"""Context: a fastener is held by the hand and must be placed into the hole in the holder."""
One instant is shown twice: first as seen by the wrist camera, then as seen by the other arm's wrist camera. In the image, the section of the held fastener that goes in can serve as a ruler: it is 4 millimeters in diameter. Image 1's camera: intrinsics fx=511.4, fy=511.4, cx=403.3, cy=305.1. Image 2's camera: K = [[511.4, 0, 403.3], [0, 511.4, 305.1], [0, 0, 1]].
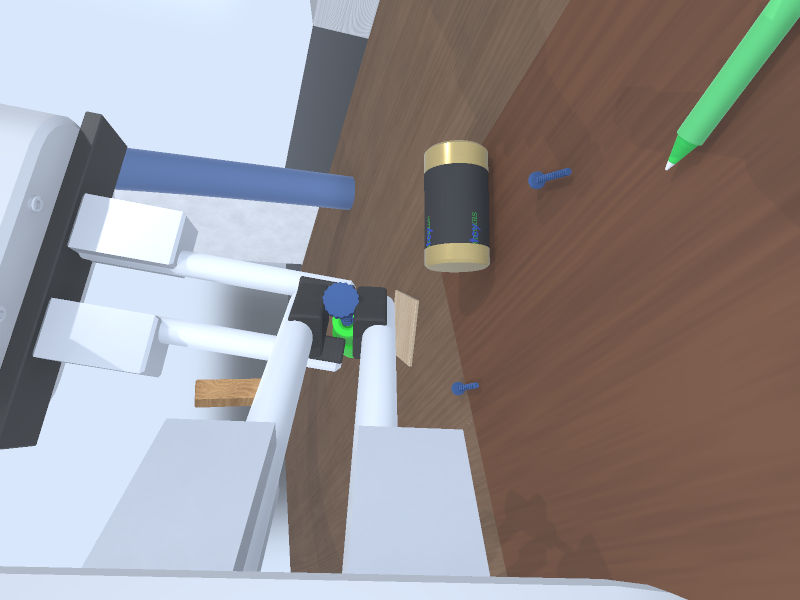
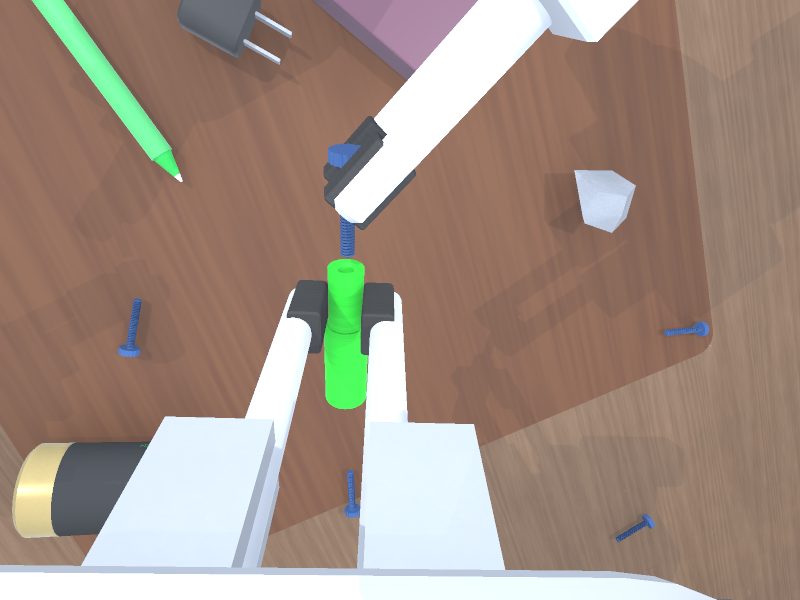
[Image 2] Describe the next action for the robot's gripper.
It's lined up and straight, so push it straight in.
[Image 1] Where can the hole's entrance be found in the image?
(348, 321)
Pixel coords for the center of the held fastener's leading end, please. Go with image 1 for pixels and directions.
(347, 320)
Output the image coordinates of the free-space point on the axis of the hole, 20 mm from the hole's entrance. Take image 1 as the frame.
(344, 307)
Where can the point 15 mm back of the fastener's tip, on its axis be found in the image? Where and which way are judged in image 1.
(344, 310)
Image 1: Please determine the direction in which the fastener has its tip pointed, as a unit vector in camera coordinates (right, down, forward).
[-0.04, 0.22, 0.98]
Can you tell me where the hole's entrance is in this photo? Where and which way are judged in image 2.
(345, 267)
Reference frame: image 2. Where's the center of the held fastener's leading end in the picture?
(347, 254)
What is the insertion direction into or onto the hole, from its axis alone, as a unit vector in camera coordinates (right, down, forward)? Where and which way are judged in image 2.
[-0.06, 0.84, 0.54]
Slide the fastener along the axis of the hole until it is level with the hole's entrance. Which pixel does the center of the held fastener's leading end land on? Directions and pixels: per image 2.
(347, 267)
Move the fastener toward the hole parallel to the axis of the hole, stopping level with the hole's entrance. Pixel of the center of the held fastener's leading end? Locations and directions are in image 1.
(348, 322)
